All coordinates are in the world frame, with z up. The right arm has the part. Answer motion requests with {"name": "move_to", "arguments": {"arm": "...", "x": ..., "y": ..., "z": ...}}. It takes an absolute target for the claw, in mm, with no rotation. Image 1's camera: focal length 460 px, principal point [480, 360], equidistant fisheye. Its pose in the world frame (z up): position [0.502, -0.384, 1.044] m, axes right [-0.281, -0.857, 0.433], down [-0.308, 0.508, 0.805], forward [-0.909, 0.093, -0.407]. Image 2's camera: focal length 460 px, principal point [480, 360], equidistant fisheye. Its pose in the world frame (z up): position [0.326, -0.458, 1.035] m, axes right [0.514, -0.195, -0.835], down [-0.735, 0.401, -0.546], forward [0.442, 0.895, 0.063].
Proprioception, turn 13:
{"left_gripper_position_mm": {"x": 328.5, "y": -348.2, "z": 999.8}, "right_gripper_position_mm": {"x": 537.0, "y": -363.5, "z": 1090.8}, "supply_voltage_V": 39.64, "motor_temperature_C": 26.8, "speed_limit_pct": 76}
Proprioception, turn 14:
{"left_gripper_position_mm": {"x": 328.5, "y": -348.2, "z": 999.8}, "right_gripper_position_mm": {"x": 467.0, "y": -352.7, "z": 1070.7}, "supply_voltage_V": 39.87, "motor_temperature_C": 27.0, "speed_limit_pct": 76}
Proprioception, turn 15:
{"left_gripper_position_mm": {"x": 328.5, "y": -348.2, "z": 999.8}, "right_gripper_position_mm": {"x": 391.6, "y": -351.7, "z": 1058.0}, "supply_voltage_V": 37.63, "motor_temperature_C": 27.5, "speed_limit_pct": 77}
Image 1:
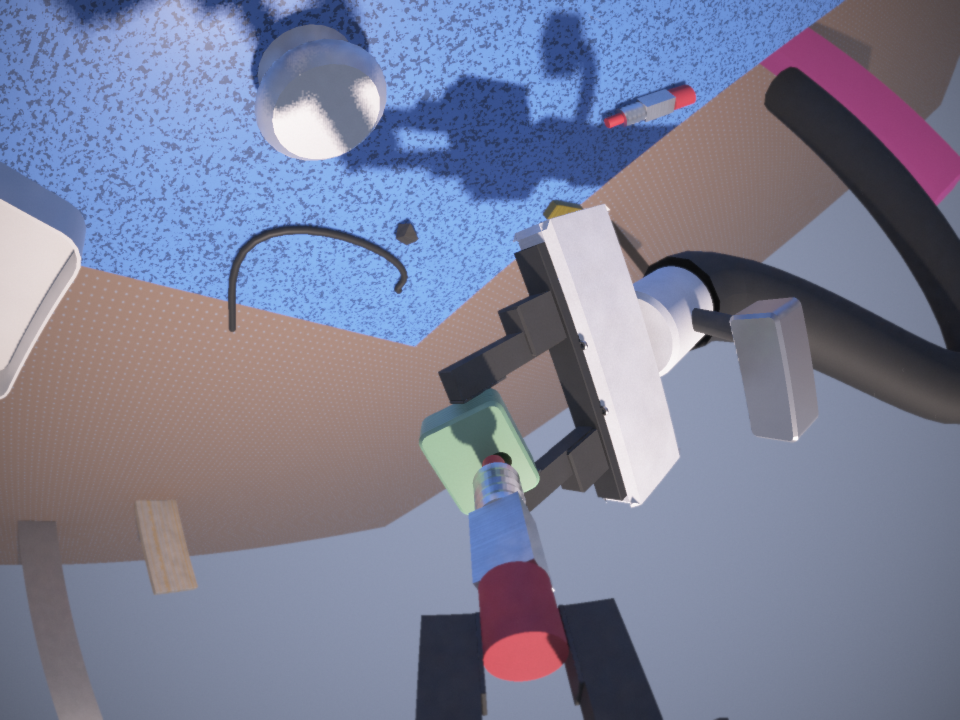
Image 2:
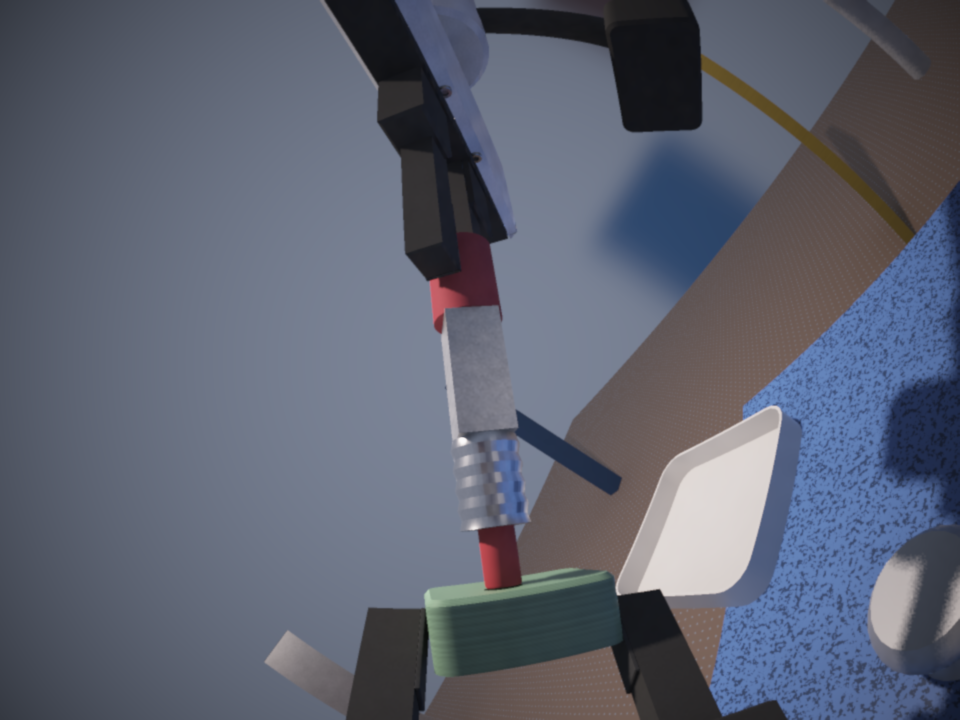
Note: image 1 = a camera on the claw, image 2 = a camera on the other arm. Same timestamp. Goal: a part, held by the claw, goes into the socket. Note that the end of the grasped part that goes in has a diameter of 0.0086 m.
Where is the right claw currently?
{"x": 391.6, "y": -351.7, "z": 1058.0}
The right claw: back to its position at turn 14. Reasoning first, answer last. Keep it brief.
Now at {"x": 391.6, "y": -351.7, "z": 1058.0}
Move by {"x": 75.4, "y": -1.0, "z": 12.7}
x: 391.6 + 75.4 = 467.0
y: -351.7 - 1.0 = -352.7
z: 1058.0 + 12.7 = 1070.7
=> {"name": "move_to", "arguments": {"arm": "right", "x": 467.0, "y": -352.7, "z": 1070.7}}
